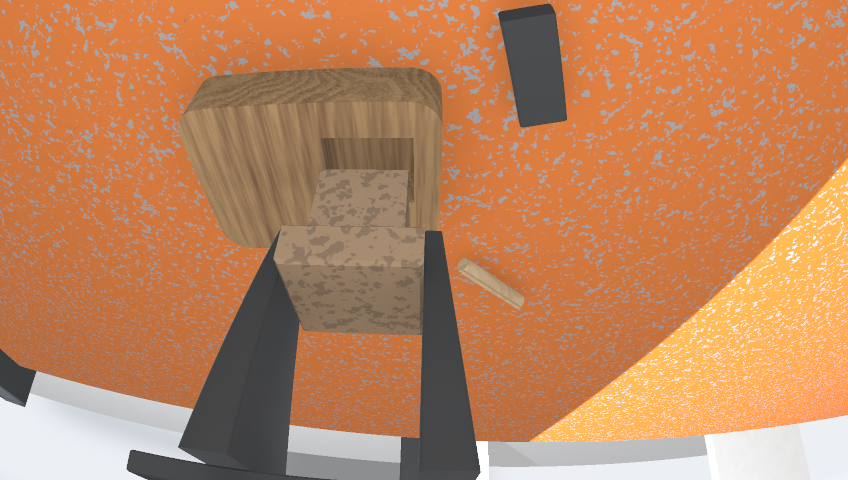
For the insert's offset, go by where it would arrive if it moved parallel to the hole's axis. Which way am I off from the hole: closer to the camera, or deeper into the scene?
Closer to the camera.
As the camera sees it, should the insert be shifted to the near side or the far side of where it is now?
the far side
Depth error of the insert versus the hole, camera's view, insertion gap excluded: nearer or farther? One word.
nearer
